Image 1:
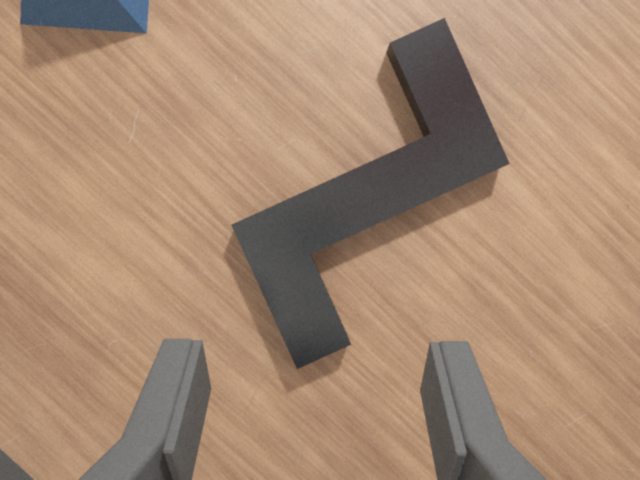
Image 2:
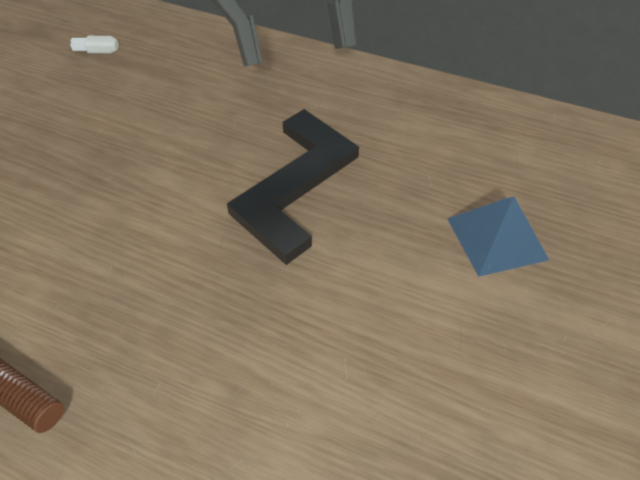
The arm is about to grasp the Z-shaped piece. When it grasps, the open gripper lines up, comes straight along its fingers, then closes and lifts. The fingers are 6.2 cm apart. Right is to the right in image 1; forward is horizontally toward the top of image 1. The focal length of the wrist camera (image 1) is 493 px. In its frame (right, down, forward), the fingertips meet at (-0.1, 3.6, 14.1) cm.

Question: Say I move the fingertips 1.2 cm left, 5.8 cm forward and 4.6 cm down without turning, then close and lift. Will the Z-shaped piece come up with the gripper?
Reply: No

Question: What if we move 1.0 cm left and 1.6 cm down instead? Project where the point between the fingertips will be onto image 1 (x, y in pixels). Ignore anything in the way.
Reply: (283, 351)

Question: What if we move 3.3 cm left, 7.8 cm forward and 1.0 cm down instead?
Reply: (208, 101)

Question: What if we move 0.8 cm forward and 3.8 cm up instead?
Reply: (315, 376)

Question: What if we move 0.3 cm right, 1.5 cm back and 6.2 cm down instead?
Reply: (324, 362)

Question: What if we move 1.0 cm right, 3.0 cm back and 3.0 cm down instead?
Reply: (343, 427)

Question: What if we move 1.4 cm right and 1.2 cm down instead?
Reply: (362, 354)

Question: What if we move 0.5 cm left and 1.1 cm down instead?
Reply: (300, 355)
